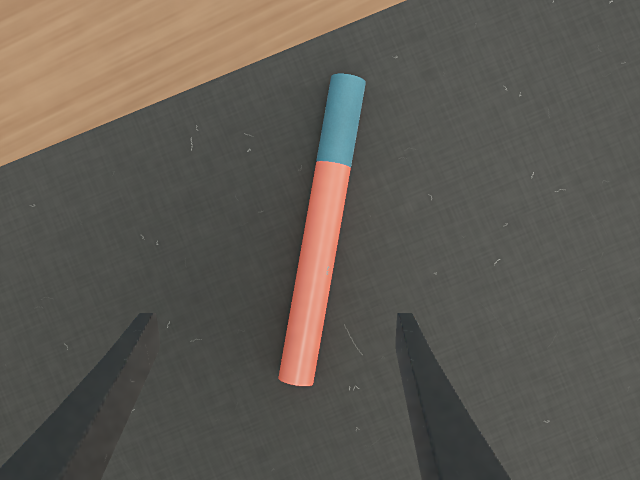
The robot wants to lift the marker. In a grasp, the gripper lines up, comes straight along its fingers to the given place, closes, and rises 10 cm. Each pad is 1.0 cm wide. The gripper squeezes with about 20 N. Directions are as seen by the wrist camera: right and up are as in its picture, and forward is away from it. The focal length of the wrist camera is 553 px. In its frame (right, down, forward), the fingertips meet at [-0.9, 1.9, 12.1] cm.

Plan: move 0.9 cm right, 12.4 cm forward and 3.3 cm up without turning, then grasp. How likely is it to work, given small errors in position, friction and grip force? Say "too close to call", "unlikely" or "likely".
unlikely

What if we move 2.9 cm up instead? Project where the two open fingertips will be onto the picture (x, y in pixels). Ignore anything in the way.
[158, 196] and [396, 196]

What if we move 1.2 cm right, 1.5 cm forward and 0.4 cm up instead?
[226, 300] and [438, 301]

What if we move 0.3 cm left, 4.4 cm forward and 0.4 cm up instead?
[190, 292] and [364, 292]

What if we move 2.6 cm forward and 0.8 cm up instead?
[186, 284] and [382, 284]

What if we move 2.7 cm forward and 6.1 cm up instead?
[187, 86] and [382, 85]

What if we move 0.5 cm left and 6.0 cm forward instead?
[195, 299] and [355, 299]
